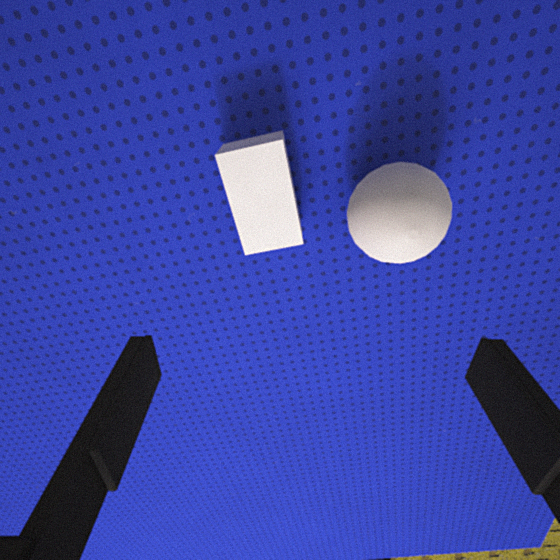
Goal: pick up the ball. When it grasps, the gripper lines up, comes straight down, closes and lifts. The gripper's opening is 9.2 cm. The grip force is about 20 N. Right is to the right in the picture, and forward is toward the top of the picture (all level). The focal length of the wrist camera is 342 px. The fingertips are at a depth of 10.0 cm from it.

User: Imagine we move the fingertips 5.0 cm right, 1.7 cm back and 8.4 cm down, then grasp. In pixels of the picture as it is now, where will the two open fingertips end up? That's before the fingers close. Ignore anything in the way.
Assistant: (307, 264) and (482, 266)

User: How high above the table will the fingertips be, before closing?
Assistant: 3.1 cm

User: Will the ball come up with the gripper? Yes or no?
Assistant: No
